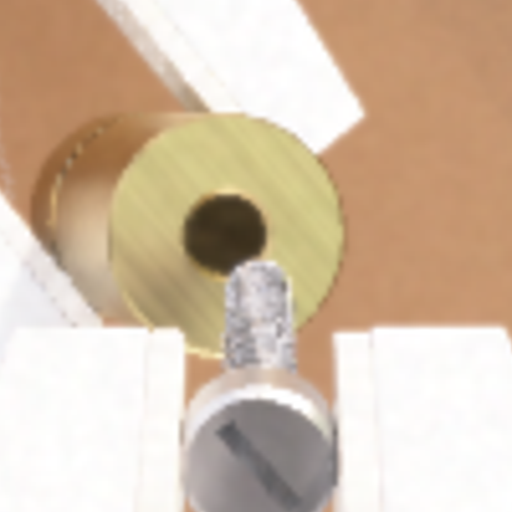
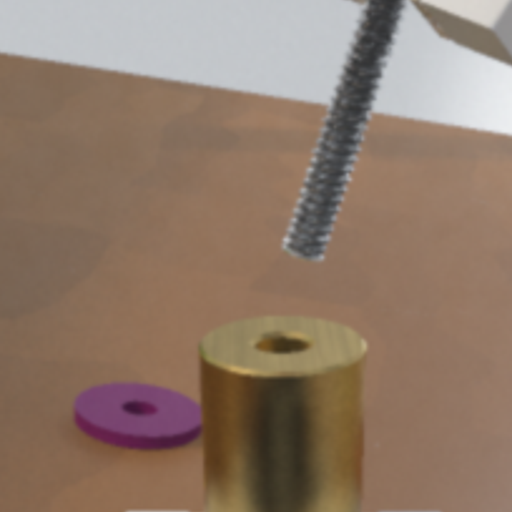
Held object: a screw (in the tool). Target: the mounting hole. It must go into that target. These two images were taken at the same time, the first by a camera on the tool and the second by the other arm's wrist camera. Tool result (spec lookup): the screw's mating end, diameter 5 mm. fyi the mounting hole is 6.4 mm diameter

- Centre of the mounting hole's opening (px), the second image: (282,342)
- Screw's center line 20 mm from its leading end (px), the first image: (259,370)
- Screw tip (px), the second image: (301,254)
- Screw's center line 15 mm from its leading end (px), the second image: (345,123)
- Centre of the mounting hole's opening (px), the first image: (228,235)

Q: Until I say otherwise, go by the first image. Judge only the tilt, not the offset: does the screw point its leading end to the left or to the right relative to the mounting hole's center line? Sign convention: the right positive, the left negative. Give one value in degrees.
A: +14
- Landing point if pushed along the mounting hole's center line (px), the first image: (229,281)
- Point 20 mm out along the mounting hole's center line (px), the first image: (296,248)

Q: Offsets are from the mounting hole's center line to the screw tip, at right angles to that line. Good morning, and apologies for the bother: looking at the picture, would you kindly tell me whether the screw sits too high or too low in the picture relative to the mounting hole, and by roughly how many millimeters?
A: Too low, by 3.6 mm

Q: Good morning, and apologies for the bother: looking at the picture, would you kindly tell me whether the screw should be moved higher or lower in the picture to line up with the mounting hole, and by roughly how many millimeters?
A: Higher, by 3.6 mm
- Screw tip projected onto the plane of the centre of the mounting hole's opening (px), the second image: (301,333)

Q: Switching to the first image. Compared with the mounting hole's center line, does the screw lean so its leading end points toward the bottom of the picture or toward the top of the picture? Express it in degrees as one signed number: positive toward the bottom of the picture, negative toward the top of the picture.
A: -11
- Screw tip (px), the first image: (259,290)
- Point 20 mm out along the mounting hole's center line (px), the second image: (281,163)
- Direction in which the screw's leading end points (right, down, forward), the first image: [0.00, -0.23, 0.97]

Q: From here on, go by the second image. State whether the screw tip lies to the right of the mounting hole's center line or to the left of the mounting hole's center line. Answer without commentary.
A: Right

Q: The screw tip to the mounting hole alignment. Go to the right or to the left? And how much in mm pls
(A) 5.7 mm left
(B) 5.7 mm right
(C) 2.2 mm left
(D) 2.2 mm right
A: C
